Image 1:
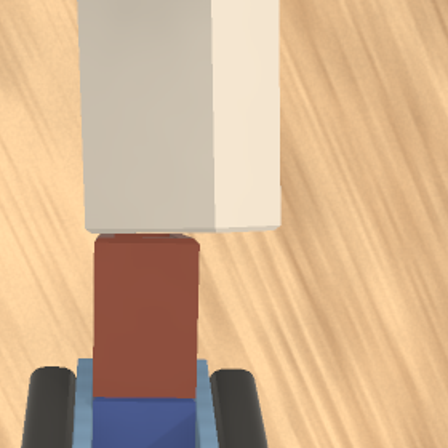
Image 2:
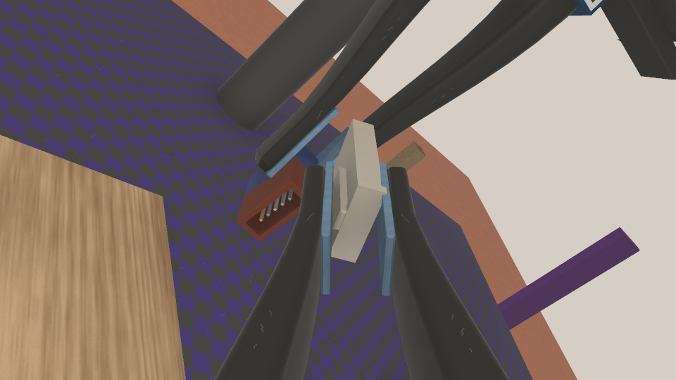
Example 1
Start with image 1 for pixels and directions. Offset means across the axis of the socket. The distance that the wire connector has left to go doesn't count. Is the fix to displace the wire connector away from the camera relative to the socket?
Yes
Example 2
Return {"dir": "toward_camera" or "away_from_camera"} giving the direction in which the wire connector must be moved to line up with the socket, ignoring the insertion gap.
{"dir": "away_from_camera"}
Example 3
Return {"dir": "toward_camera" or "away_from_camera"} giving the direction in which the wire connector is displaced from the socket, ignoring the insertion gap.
{"dir": "toward_camera"}
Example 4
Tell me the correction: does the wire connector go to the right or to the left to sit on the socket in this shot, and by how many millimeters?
To the left, 2.5 millimeters
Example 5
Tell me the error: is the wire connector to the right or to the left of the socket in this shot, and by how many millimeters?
To the right, 2.5 millimeters
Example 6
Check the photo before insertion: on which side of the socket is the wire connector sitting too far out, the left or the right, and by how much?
The right, 2.5 mm
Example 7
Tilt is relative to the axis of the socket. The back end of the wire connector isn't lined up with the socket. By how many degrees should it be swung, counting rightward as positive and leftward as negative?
+2°
